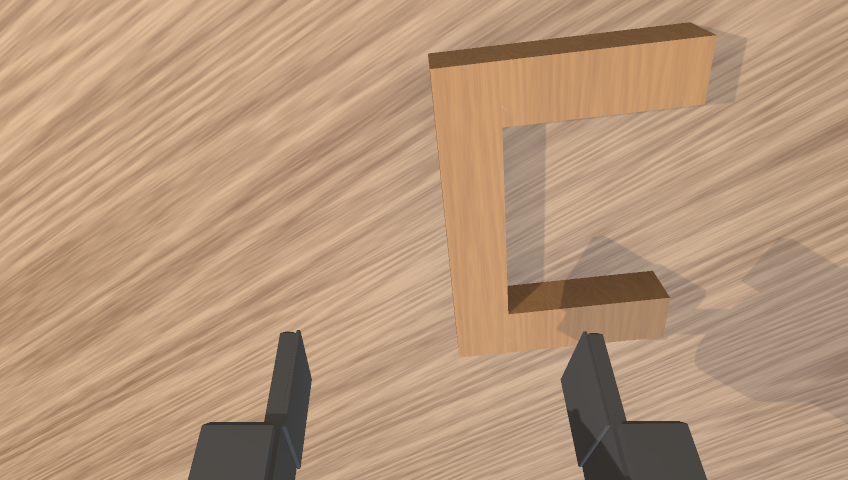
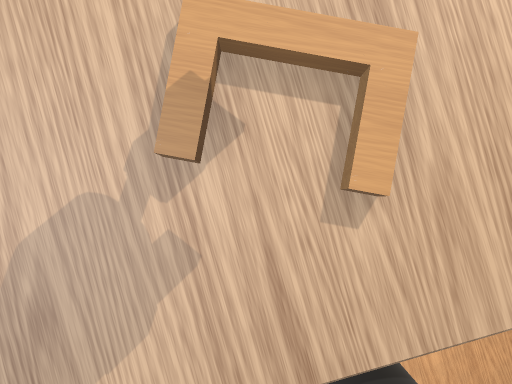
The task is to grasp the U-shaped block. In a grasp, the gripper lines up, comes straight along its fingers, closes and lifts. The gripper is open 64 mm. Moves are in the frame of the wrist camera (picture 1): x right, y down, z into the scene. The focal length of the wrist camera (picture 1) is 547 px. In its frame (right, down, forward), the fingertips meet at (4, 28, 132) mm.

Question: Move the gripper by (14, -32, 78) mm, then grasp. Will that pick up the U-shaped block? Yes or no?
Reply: Yes

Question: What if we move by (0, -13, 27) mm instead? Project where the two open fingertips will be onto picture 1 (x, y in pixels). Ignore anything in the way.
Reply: (326, 290) and (546, 292)

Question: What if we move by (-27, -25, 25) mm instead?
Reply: (232, 251) and (456, 253)
